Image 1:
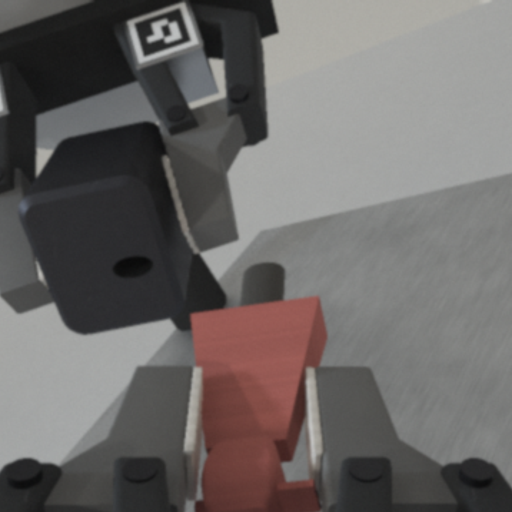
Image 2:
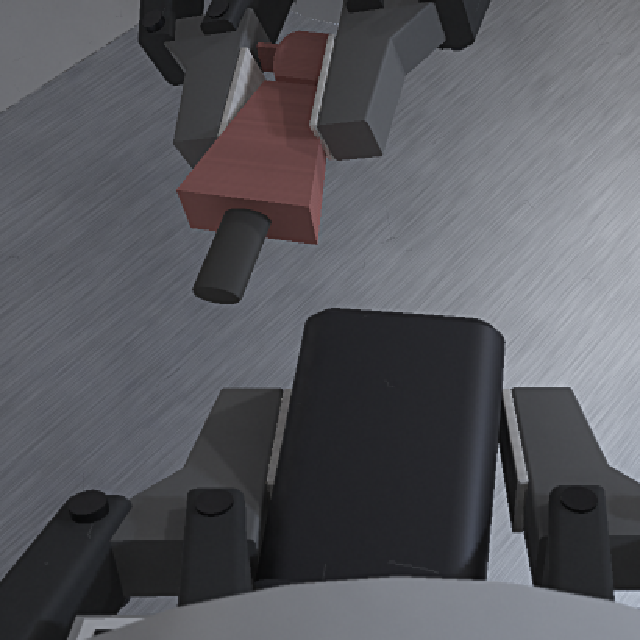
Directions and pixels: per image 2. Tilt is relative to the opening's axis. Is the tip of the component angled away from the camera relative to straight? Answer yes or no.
no
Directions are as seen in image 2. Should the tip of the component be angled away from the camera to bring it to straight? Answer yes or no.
yes
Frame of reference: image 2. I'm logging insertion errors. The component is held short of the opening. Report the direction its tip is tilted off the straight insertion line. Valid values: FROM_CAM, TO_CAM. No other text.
TO_CAM
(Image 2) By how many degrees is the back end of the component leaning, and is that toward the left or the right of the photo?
6.4°, toward the right.
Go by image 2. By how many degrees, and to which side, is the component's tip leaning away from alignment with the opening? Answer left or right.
6.4 degrees, left
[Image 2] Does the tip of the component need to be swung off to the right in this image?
Yes.
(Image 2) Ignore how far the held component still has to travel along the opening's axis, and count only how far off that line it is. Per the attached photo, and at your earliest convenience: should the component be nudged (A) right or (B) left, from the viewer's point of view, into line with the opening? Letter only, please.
A
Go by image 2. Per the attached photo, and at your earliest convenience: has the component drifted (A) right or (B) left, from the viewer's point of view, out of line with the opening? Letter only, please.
B
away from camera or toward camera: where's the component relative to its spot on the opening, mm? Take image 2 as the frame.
away from camera, 9 mm
